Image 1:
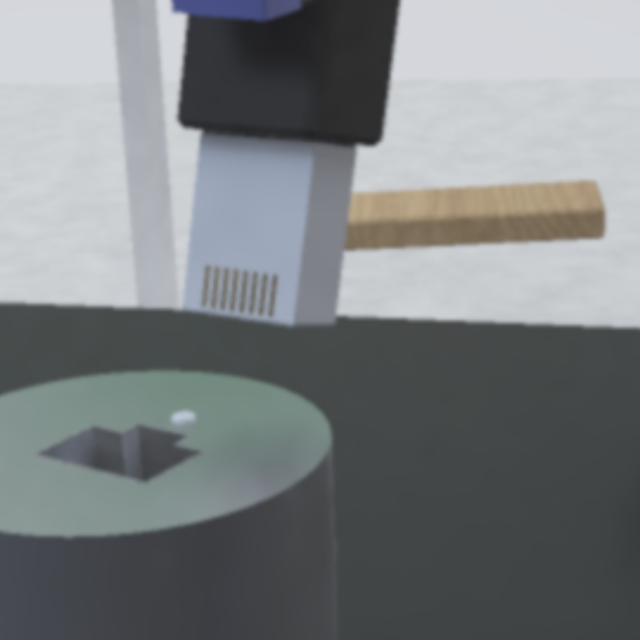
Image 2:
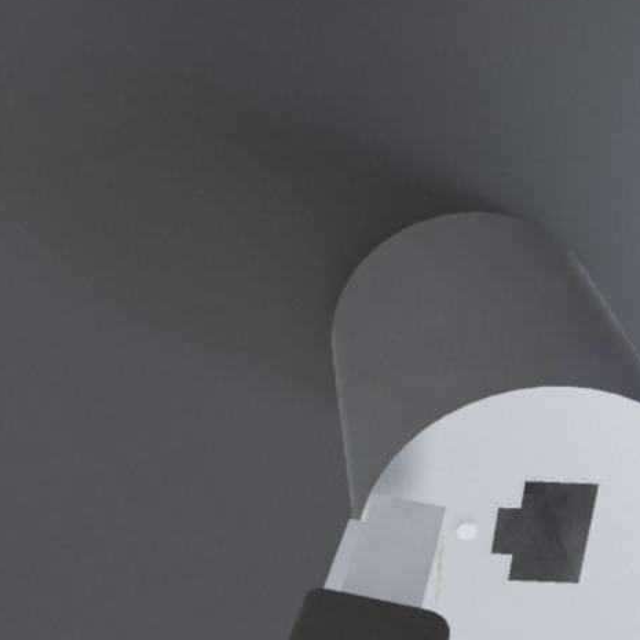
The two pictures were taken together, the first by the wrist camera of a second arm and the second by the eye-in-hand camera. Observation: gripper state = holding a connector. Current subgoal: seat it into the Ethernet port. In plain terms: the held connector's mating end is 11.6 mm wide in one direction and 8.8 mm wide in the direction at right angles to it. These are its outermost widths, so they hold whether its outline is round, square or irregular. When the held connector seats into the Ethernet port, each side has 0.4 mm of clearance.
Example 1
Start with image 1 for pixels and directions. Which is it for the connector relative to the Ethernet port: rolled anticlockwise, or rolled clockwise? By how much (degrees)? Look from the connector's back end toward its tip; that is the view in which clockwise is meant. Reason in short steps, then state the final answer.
Across its tip, its midline runs from x=204, y=310 to x=314, y=326
Matched to the Ethernet port, that would run from x=206, y=310 to x=312, y=326
So it's rolled about 3° anticlockwise
Final answer: anticlockwise, 3°
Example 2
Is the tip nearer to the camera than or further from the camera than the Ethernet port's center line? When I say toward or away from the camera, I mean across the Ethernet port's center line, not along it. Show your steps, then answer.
Image 1: tip at x=258, y=318, Ethernet port at x=118, y=453
Image 2: tip at x=407, y=550, Ethernet port at x=552, y=532
Let g be the gap along the axis, d the offset away from image 1's camera, and s the offset to the right in image 1
s ≈ 12.7 mm
In image 1 it looks 10.4 mm out along the axis: 0.93 g + 0.37 d - 0.02 s = 10.4
In image 2 it looks -13.0 mm across the axis (right is positive): -0.96 d - 0.27 s = -13.0
Solving: g = 7.5 mm, d = 10.0 mm
Final answer: further
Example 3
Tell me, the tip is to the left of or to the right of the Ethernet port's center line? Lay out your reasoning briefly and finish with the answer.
Tip at x=258, y=318, Ethernet port at x=118, y=453
Gap along the axis ≈ 7.5 mm
Pushed straight in, it lands at x=262, y=399
Its miss has a component of 147.2 px to the right
Scale that way ≈ 11.57 px/mm
Offset = 147.2 / 11.57 = 12.7 mm
Final answer: right
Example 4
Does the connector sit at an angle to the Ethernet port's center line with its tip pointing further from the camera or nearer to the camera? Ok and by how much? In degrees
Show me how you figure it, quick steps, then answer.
If it were straight, the connector would be seen about 72° from end-on
It's seen about 86° from end-on
Its back end leans 86 - 72 = 14° further from the camera, so its tip points nearer to the camera
Final answer: nearer, 14°
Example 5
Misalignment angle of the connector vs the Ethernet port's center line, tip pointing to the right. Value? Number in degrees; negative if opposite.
-10
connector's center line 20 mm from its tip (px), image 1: x=285, y=75
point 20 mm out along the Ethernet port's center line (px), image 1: x=96, y=217
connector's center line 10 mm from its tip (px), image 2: x=386, y=623
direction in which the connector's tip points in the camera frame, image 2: [0.30, -0.38, 0.87]
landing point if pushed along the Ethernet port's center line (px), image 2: x=398, y=500
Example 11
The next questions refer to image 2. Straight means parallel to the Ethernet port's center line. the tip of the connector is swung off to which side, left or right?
right
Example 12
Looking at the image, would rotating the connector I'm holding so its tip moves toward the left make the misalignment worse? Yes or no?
No
